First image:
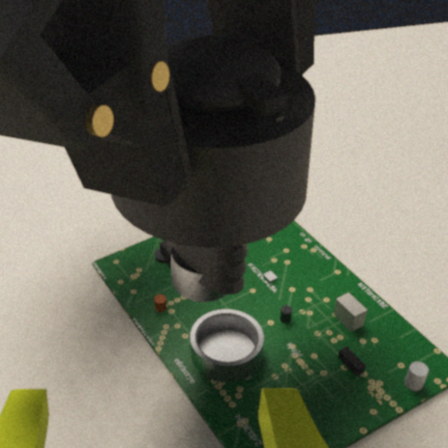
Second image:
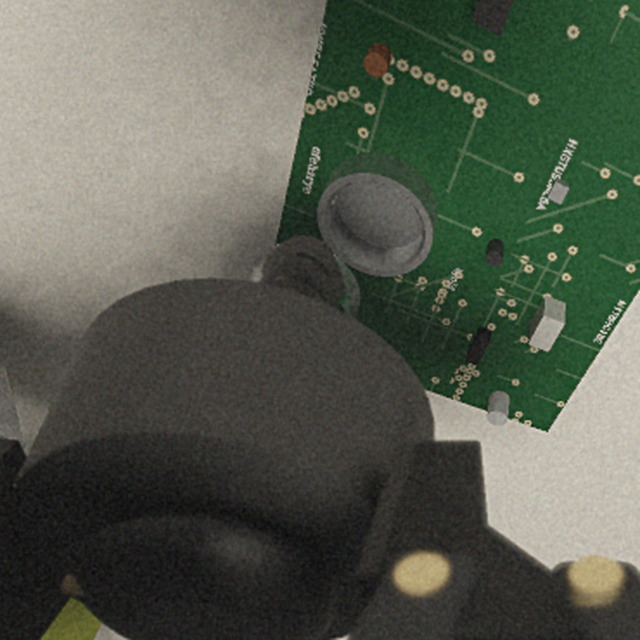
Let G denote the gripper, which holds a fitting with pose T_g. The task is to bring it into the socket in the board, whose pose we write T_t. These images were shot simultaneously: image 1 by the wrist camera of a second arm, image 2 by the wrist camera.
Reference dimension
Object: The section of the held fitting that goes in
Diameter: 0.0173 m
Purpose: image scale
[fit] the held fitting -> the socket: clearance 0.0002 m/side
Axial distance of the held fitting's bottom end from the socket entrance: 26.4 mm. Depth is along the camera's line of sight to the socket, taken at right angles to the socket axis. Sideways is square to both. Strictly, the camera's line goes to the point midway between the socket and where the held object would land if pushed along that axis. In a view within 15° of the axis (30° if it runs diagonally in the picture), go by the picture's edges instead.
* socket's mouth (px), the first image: (226, 336)
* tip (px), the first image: (203, 280)
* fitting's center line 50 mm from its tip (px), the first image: (211, 113)
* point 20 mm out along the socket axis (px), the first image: (228, 290)
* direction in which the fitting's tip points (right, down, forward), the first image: [0.01, 0.72, 0.70]
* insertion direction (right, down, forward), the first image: [0.05, 0.69, 0.72]
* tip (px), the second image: (307, 286)
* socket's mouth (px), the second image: (375, 227)
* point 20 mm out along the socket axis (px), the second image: (354, 287)
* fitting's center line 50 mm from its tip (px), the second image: (232, 527)
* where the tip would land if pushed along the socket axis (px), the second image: (341, 205)
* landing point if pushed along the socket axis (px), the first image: (204, 342)
